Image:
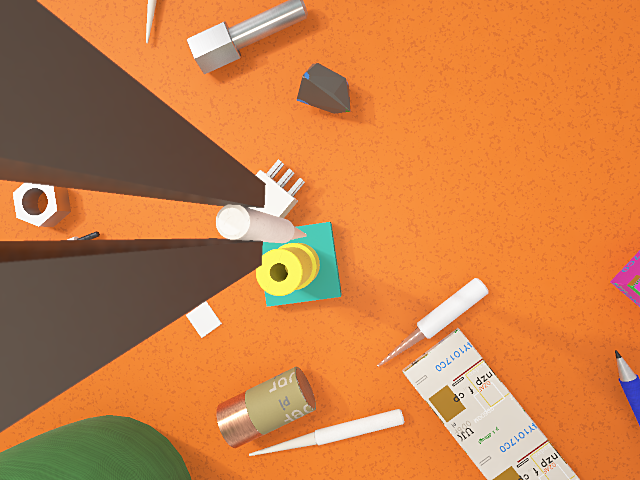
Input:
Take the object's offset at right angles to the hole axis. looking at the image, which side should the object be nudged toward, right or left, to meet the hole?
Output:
left
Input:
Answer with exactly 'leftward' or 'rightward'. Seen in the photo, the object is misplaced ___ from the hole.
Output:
rightward
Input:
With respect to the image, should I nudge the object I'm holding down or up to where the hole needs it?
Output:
down
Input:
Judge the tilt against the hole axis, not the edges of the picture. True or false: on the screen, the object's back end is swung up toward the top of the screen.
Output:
True
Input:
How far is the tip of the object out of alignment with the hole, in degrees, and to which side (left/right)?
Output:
3.8 degrees, right
